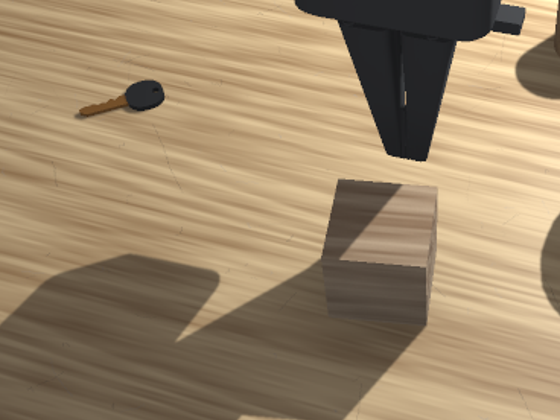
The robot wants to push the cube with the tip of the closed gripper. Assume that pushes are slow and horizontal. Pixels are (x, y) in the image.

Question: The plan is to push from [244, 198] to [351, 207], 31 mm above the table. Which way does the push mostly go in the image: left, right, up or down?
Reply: right

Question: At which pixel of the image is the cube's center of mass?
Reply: [382, 252]

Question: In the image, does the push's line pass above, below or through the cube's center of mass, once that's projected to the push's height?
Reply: Above it

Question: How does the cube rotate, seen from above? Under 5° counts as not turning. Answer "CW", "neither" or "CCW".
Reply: CW
